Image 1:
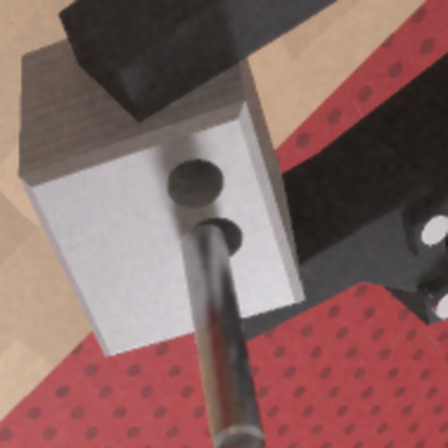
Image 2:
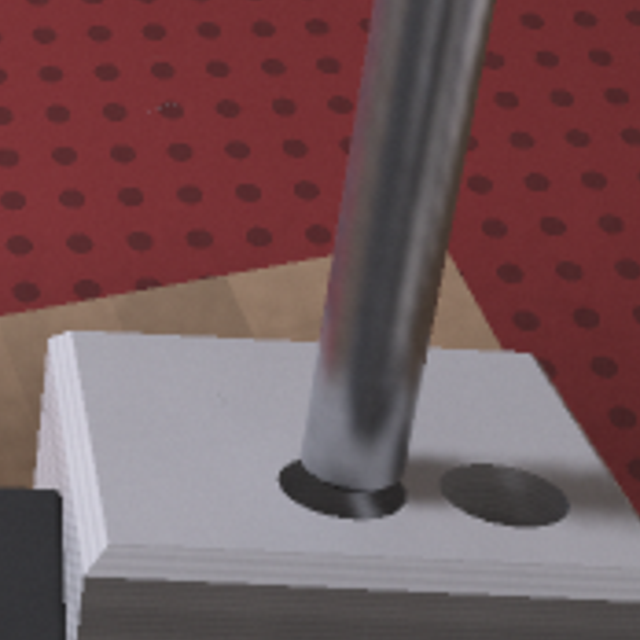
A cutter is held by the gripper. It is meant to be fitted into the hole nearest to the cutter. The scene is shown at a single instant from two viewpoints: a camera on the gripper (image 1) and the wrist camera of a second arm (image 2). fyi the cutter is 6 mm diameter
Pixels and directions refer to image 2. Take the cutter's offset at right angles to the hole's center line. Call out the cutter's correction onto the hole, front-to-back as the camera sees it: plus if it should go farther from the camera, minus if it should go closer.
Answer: -2 mm

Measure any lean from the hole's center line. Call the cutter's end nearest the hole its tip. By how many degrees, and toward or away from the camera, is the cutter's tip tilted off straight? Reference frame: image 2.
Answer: 2 degrees, away from the camera.

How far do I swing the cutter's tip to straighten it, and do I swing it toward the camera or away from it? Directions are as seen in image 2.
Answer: 2°, toward the camera
